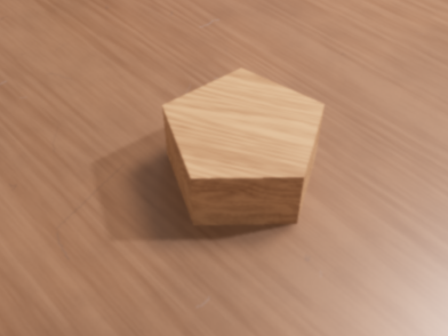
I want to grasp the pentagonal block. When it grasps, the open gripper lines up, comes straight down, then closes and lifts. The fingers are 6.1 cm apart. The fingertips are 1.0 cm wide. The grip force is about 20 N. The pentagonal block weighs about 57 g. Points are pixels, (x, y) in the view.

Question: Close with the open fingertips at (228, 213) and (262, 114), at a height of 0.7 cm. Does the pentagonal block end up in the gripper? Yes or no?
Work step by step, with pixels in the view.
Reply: Way in: a finger hits the pentagonal block at (214, 175).
Answer: No
